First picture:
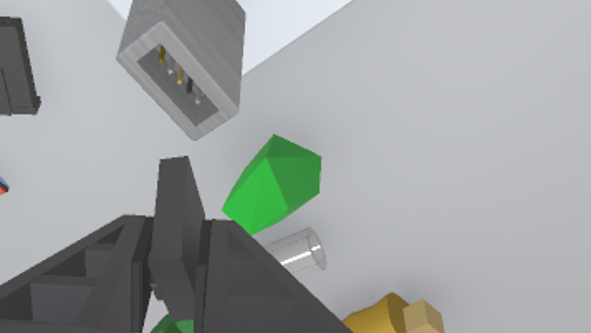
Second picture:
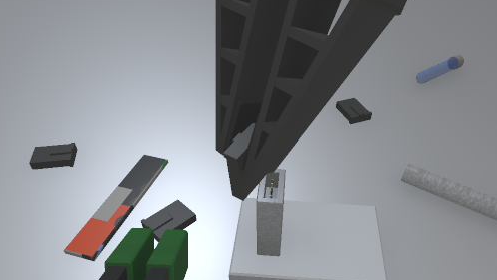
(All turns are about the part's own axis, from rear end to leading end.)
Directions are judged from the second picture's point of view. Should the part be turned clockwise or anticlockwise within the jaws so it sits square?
Clockwise
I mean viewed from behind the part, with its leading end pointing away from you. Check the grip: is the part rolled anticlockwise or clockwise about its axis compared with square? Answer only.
Anticlockwise
